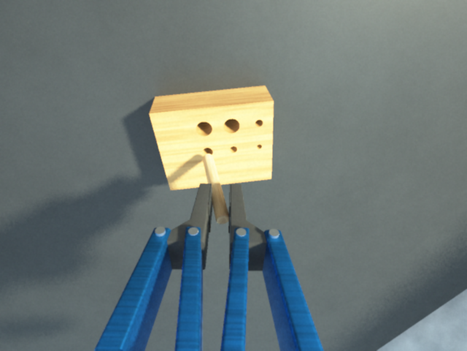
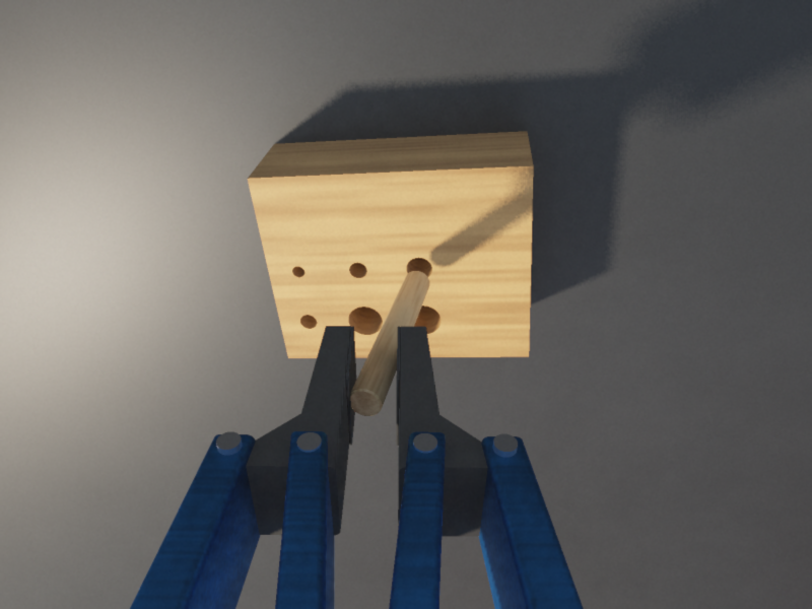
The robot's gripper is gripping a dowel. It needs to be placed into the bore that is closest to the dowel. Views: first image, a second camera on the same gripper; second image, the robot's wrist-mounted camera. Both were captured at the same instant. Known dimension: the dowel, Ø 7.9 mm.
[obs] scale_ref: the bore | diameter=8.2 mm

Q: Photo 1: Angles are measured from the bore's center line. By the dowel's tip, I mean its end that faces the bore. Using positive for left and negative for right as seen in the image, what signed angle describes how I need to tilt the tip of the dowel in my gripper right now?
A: -7°

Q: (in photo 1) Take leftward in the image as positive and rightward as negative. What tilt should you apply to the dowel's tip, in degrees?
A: -7°

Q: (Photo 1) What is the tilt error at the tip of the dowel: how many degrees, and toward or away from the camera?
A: 2° toward the camera

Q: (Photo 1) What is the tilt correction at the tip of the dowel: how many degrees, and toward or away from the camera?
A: 2° away from the camera
